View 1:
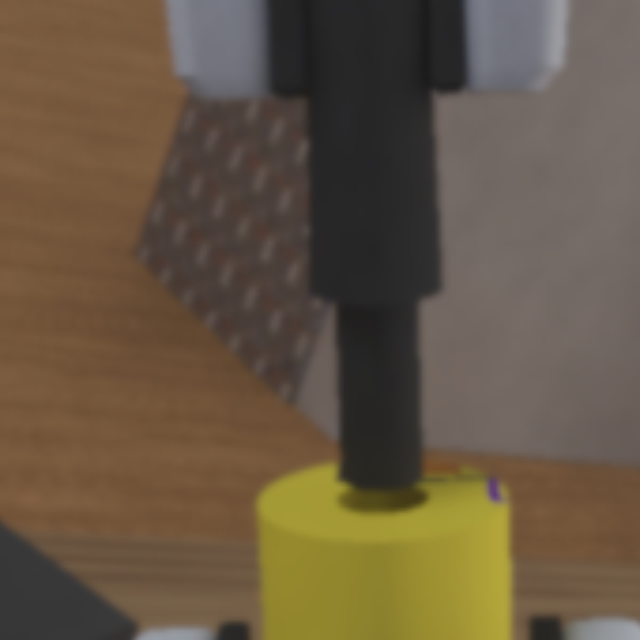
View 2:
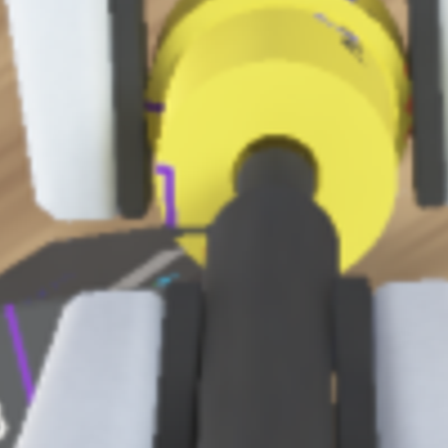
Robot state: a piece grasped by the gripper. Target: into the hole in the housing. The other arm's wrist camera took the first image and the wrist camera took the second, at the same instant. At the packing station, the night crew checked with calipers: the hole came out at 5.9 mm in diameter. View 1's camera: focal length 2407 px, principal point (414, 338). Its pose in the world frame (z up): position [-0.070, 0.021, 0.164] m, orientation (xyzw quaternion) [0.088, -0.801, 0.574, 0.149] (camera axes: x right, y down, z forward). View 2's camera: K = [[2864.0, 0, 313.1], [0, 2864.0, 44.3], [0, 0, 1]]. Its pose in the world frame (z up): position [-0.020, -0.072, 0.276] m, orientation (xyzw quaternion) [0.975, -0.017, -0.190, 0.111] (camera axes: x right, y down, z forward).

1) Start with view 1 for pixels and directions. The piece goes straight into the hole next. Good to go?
Yes. It's lined up and straight, so guide it straight in.
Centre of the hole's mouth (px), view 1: (382, 498)
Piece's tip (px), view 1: (382, 478)
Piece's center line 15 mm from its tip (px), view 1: (375, 248)
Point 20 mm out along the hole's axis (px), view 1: (372, 188)
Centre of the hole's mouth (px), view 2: (276, 176)
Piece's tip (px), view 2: (275, 185)
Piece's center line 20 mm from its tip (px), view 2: (271, 294)
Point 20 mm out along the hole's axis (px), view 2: (271, 285)
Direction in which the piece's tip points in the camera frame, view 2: [0.00, -0.27, 0.96]
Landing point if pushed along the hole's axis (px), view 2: (276, 179)
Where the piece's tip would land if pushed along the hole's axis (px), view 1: (382, 497)
